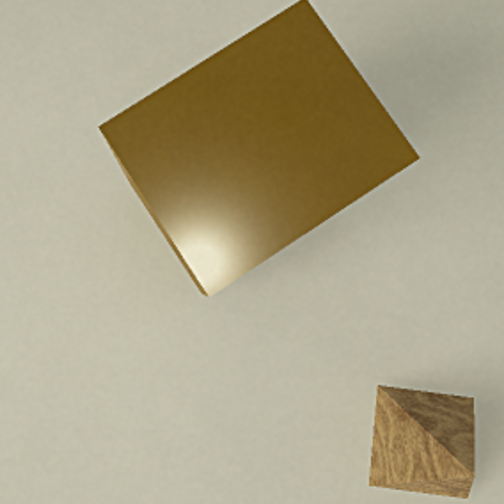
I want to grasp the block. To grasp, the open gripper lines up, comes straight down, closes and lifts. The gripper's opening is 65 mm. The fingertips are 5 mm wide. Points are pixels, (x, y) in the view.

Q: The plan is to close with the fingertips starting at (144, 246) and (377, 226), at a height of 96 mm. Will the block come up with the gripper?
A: No
